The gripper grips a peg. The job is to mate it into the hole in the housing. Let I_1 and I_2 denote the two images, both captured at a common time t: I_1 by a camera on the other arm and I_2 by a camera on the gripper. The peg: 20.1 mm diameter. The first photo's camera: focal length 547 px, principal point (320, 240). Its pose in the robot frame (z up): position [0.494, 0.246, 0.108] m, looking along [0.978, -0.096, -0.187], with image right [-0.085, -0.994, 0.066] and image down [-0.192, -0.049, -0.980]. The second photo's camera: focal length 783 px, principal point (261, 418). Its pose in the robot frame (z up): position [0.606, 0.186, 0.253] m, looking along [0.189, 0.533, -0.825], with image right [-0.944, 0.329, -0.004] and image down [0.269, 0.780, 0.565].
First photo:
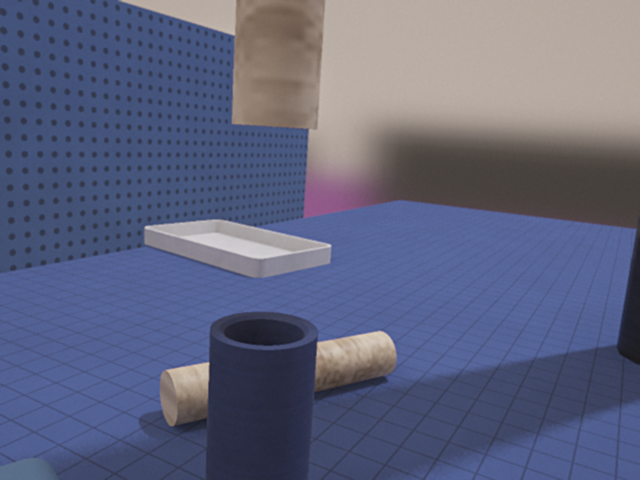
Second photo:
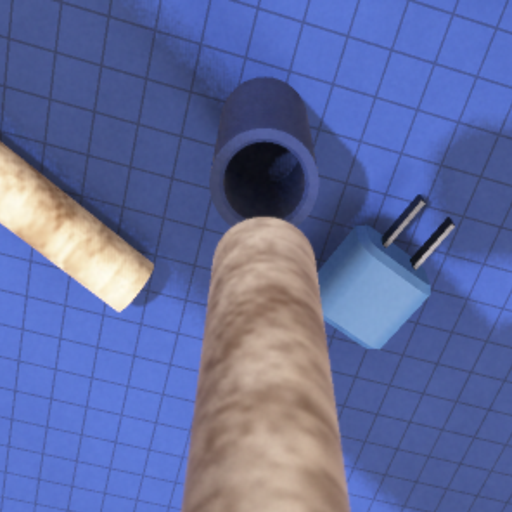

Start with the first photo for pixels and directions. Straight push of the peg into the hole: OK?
Yes. It's lined up and straight, so guide it straight in.
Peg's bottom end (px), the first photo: (275, 126)
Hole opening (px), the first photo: (264, 328)
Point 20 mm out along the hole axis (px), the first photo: (268, 251)
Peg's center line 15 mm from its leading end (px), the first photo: (278, 60)
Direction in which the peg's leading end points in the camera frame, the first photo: [-0.06, 0.98, 0.19]
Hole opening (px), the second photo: (264, 185)
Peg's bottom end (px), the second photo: (264, 266)
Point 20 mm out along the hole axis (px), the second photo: (264, 213)
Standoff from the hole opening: 50.3 mm
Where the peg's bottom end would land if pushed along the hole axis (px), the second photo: (264, 184)
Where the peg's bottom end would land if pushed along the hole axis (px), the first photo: (265, 328)
